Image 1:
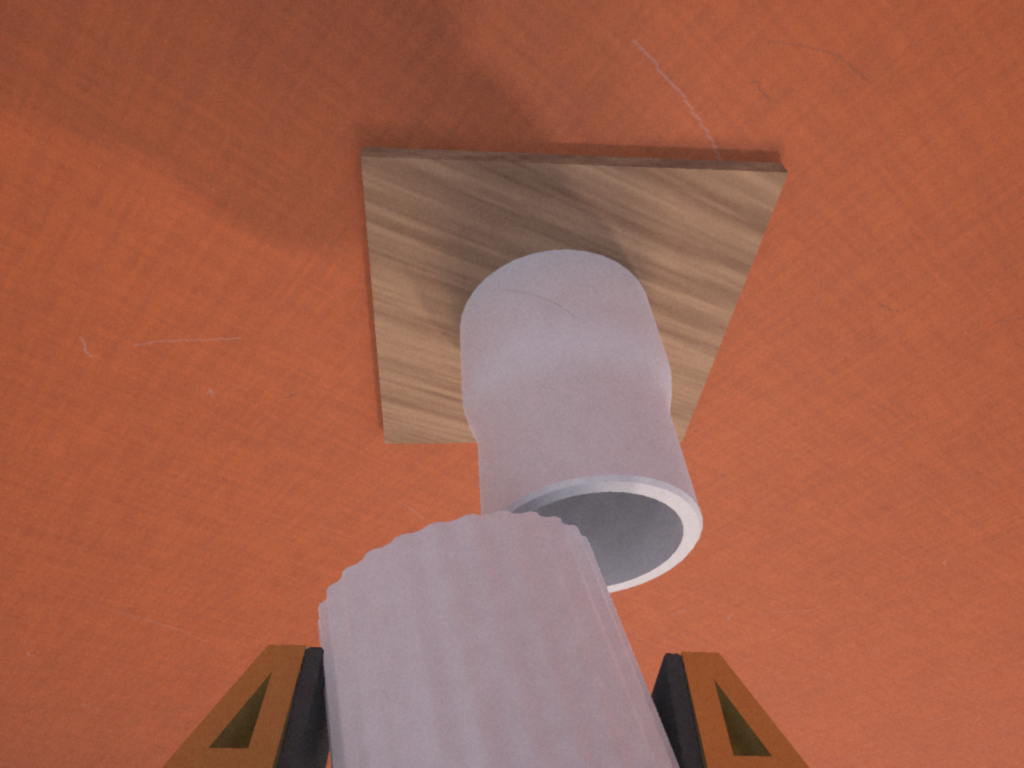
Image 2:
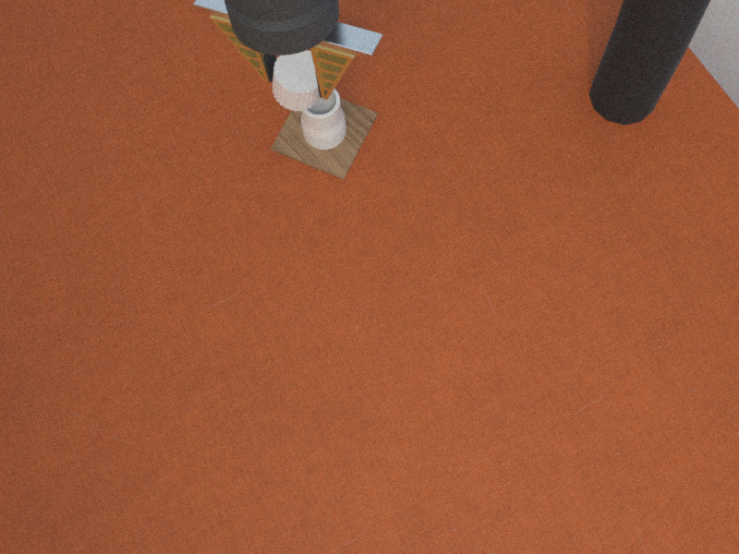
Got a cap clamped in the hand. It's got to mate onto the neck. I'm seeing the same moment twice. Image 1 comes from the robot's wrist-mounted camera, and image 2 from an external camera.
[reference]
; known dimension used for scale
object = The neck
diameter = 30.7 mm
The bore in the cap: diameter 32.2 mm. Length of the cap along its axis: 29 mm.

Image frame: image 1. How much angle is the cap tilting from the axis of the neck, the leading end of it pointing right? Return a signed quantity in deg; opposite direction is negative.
-11
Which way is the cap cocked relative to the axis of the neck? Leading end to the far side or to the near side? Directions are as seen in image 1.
Near side
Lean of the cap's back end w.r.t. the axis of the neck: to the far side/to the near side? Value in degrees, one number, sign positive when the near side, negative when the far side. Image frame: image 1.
-2
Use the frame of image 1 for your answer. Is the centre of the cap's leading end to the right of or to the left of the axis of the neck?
Left
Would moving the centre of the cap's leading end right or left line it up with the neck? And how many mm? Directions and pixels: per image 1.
Right, 18 mm
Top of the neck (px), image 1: (593, 545)
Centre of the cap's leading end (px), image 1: (460, 593)
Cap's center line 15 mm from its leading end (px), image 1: (488, 708)
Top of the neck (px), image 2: (319, 100)
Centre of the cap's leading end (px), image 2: (296, 89)
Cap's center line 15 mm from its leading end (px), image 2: (297, 79)
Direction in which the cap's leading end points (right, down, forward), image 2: [-0.16, 0.24, 0.96]
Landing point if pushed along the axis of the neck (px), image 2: (297, 93)
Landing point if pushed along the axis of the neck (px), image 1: (459, 554)
